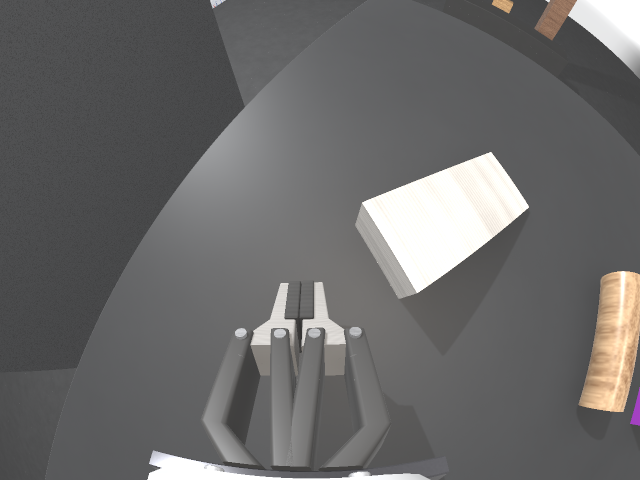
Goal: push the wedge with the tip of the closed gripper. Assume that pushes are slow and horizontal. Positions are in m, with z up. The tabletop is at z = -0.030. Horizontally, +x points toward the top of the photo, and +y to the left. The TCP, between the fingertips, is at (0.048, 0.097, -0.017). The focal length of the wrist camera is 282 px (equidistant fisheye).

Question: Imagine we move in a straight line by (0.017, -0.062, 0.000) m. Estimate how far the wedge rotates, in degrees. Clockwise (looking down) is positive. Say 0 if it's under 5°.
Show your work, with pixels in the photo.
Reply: The push goes from (302, 299) to (423, 263).
In the photo, it goes mostly right.
The center of mass is at (442, 220).
The push's line passes below the center of mass.
Pushing right, below the center of mass, turns it counterclockwise.
Answer: -11

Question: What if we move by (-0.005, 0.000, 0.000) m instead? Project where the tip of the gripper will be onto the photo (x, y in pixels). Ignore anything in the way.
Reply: (302, 309)

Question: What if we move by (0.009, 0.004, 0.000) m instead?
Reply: (295, 280)
